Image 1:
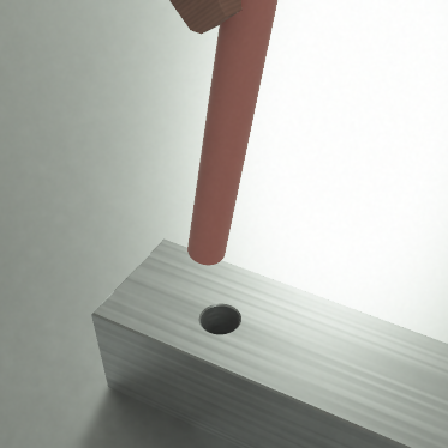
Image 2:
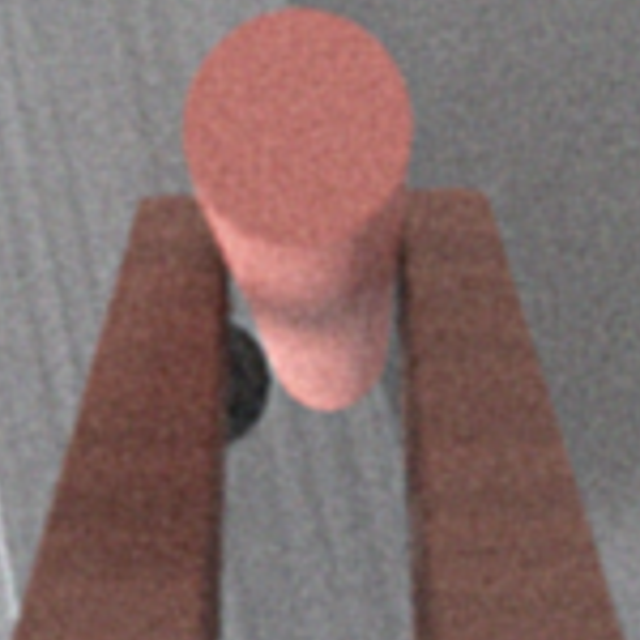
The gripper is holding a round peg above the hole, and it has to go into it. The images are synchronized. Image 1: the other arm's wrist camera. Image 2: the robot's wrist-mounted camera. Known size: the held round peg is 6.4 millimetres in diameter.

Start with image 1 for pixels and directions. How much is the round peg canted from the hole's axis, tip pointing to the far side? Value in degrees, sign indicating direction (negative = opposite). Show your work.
If it were straight, the round peg would be seen about 49° from end-on
It's seen about 42° from end-on
Its tail end leans 49 - 42 = 7° to the near side, so its tip points to the far side
Answer: 7
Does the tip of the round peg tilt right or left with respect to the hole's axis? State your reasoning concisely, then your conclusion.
Tip at (206, 250)
30 mm back along its center line: (232, 102)
If it were straight, that would be at (197, 84)
The difference has a component of 34.0 px right
At about 7.41 px/mm, that's 34.0 / 7.41 = 4.6 mm
Its tail end leans asin(4.6 / 30) = 9° that way, so its tip points left
Answer: Left
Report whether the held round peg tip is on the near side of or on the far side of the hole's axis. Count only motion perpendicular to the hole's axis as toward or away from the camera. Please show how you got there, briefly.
Tip at (206, 250), hole at (220, 318)
Gap along the axis ≈ 26.7 mm
Pushed straight in, it lands at (212, 353)
Its miss has a component of 34.4 px to the near side
Scale that way ≈ 3.73 px/mm
Offset = 34.4 / 3.73 = 9.2 mm
Answer: Near side
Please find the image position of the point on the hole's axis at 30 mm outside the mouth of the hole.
(215, 200)
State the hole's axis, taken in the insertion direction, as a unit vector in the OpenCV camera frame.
[0.00, 0.68, 0.73]
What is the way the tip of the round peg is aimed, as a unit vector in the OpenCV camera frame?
[-0.17, 0.58, 0.80]
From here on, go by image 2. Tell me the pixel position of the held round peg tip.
(330, 346)
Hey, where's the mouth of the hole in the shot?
(212, 383)
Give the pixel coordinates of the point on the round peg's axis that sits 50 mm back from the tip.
(310, 216)
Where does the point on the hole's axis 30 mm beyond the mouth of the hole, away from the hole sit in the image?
(187, 464)
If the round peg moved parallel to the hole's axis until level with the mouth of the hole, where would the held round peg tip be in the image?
(326, 296)
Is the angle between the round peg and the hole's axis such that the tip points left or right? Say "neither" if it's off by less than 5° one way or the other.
neither
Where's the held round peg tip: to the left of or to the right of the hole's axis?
Right
